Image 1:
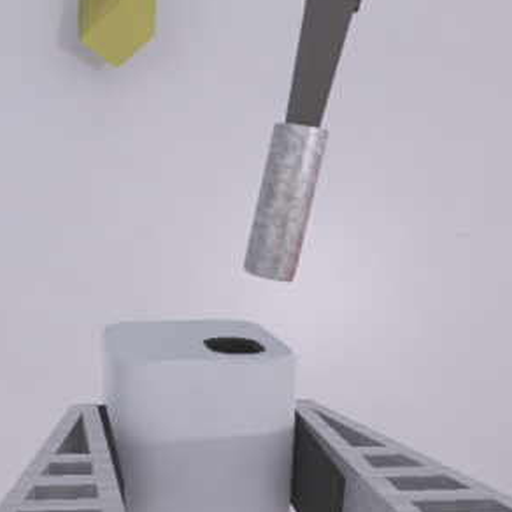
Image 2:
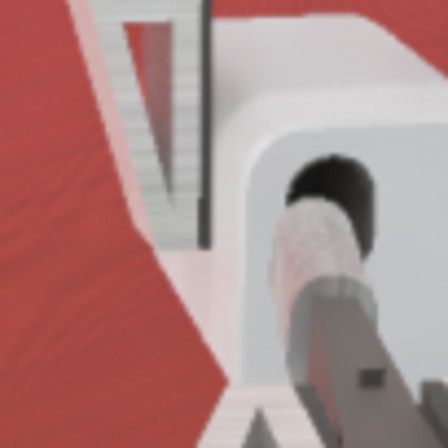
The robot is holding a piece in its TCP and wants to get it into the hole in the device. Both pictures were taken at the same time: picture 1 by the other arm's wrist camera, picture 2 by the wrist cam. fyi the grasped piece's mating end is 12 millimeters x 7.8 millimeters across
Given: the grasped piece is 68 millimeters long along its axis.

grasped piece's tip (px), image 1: [267, 275]
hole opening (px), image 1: [233, 345]
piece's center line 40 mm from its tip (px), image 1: [323, 28]
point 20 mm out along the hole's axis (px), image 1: [237, 229]
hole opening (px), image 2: [330, 218]
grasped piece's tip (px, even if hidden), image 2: [310, 255]
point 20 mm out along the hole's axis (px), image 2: [384, 281]
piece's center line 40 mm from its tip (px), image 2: [347, 401]
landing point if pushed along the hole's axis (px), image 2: [280, 218]
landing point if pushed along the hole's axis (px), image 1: [264, 345]
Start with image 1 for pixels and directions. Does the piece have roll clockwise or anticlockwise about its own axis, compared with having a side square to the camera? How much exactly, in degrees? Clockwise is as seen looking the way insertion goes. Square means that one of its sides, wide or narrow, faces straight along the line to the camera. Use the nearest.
anticlockwise, 13°
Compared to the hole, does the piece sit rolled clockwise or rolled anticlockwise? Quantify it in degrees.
clockwise, 4°
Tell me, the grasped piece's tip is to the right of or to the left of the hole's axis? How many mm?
right, 5.2 mm
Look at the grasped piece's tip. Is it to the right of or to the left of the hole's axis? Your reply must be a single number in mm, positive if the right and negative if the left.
5.2
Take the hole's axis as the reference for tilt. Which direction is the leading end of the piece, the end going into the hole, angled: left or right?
left
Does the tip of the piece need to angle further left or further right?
Further right
